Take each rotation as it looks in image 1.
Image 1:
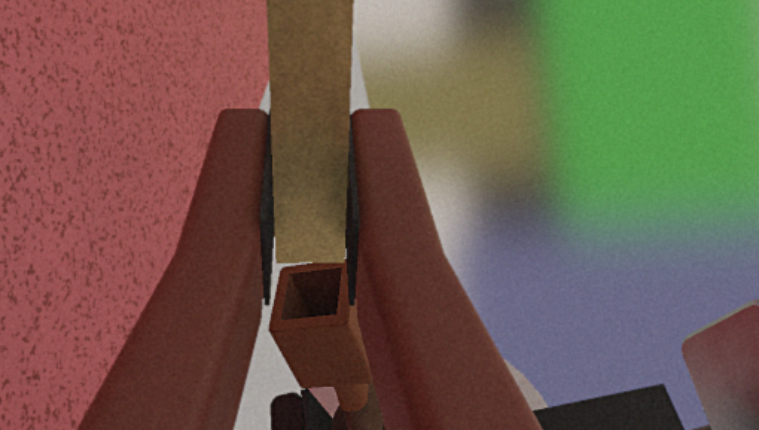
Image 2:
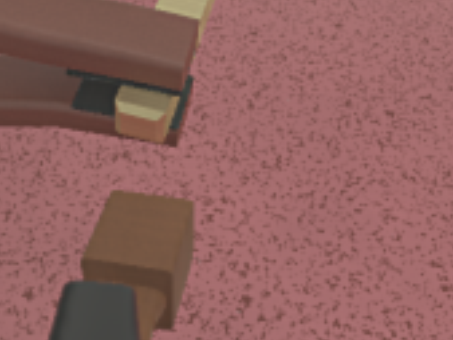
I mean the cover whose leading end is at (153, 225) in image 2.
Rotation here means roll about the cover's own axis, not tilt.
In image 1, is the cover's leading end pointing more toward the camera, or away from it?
Toward

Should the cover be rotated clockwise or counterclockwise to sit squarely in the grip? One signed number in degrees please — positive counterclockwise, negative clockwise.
9
